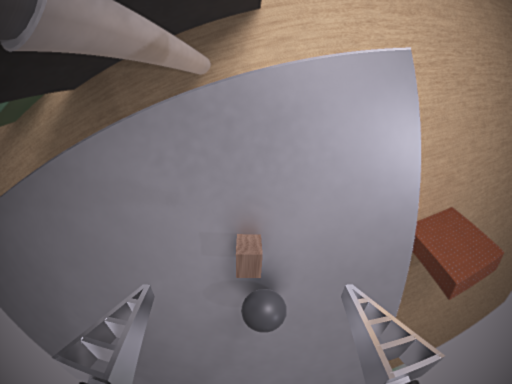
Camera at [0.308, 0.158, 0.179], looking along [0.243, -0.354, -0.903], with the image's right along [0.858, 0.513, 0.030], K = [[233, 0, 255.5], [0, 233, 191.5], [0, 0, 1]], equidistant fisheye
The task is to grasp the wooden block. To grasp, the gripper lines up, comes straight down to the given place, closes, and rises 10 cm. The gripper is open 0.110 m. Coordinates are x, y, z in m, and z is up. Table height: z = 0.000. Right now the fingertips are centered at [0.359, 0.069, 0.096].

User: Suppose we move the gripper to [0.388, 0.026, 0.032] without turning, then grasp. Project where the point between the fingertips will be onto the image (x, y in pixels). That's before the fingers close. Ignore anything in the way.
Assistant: [251, 277]

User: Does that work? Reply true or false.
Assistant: false

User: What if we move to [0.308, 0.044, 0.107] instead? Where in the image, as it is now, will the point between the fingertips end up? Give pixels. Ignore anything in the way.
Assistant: [141, 300]

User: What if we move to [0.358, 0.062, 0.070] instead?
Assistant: [239, 270]
